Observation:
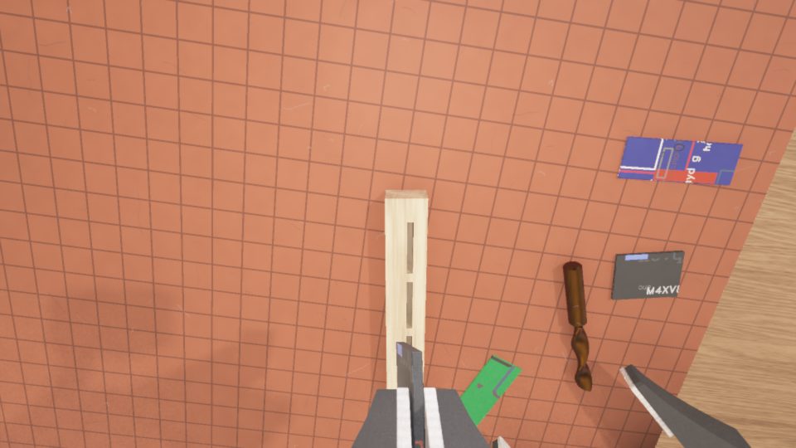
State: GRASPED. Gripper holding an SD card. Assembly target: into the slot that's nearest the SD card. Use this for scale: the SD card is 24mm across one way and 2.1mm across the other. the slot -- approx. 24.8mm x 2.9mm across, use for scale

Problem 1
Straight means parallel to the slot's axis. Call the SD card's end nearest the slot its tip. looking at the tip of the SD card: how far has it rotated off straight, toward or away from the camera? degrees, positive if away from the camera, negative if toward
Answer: +31°
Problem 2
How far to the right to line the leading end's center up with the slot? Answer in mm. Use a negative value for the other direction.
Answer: 5
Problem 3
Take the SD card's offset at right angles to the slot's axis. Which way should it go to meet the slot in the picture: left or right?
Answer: Right
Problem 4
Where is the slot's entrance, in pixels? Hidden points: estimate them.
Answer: [410, 248]
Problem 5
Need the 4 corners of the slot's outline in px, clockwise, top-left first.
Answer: [407, 222], [413, 222], [413, 273], [406, 273]
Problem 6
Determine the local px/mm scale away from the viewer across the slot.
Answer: 2.1
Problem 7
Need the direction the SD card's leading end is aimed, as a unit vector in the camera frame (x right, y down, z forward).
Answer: [-0.09, 0.20, 0.97]
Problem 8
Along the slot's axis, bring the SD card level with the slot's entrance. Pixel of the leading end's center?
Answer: [399, 248]
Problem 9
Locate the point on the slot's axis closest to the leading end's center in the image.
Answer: [420, 390]
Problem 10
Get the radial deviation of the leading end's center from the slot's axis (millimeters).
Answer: 5
